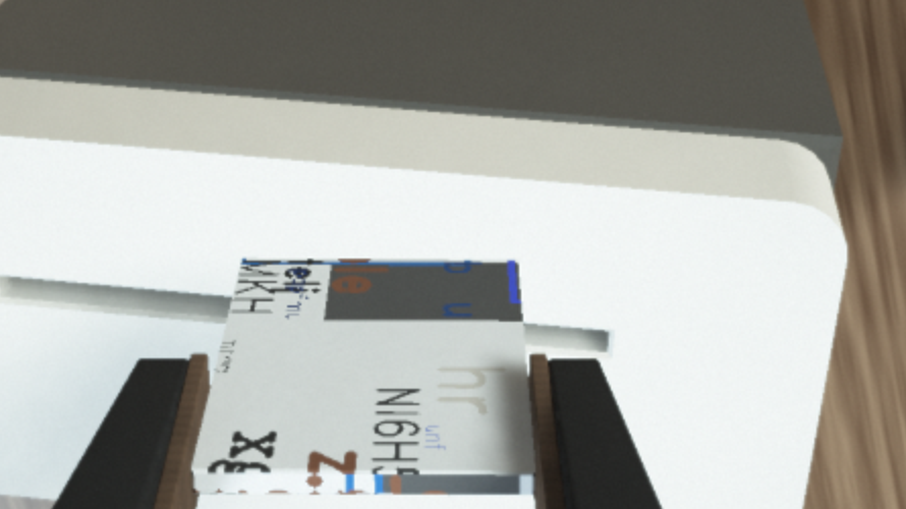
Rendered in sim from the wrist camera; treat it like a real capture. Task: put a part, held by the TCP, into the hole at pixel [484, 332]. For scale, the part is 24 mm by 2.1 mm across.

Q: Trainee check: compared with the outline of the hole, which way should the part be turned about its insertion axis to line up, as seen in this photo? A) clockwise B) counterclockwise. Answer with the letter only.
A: A
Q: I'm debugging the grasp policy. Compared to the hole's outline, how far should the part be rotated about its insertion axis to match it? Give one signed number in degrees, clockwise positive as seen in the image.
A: 2°
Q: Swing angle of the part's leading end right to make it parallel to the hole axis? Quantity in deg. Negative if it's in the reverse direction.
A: 6
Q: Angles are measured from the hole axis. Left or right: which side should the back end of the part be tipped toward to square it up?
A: Left
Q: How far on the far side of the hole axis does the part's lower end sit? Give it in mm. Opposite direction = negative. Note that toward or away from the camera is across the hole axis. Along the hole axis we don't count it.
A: -12.5
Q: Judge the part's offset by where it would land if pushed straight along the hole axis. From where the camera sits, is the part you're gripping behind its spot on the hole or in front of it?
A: In front
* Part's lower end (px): [380, 268]
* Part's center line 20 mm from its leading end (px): [370, 391]
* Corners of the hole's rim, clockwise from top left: [362, 310], [609, 333], [607, 355], [361, 332]
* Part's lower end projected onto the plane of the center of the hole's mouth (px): [400, 198]
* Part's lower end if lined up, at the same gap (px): [472, 411]
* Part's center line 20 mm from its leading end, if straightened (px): [344, 390]
